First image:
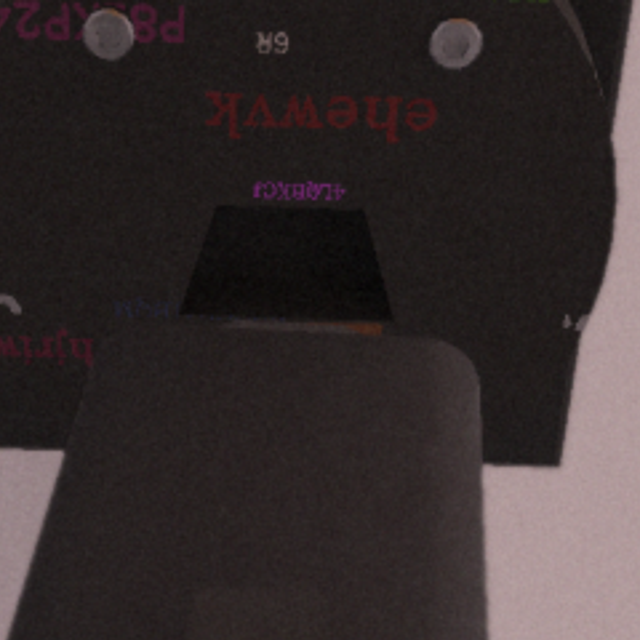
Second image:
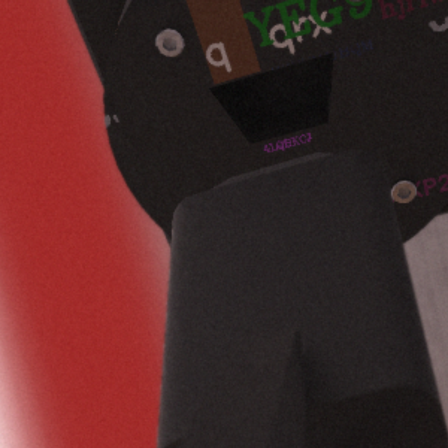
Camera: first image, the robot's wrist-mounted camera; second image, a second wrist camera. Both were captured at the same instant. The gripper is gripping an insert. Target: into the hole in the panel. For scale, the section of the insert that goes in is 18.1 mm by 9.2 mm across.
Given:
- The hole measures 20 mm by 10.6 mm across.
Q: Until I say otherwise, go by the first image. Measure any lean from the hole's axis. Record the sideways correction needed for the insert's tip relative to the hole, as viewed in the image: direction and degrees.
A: Left, 2°

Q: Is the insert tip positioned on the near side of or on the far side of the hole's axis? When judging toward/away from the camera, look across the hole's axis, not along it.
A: near side

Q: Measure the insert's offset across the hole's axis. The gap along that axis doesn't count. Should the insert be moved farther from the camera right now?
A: Yes

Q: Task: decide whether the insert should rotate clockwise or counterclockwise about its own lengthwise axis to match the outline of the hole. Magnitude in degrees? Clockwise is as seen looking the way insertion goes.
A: 0 deg

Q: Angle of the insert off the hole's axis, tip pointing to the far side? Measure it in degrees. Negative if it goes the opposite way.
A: +1
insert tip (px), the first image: (290, 359)
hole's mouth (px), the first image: (288, 263)
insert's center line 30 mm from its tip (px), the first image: (262, 563)
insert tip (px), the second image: (279, 184)
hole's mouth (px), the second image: (280, 102)
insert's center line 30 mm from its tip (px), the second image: (289, 307)
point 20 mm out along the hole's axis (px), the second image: (279, 162)
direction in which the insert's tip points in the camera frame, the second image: [-0.03, -0.68, 0.73]
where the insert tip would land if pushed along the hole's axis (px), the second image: (280, 117)
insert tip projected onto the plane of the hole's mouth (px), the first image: (295, 240)
